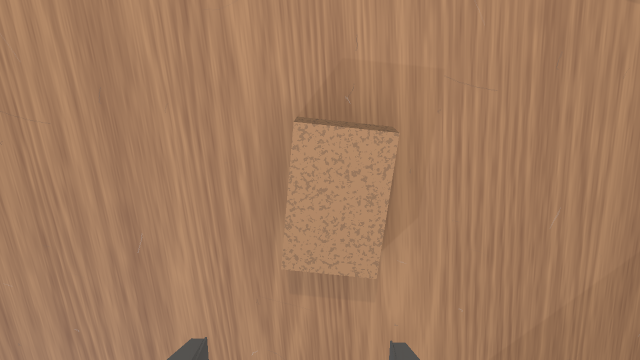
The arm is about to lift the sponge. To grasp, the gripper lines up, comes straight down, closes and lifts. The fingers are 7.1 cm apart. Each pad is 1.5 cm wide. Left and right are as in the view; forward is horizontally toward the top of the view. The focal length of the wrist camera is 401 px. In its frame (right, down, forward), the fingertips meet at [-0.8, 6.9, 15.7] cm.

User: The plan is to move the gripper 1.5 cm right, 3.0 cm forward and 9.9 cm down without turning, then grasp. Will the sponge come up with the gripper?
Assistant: Yes

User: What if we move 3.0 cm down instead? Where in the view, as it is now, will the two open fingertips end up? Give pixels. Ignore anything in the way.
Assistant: [226, 309] and [379, 312]

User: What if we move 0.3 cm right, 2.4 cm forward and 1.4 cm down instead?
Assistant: [221, 280] and [394, 284]
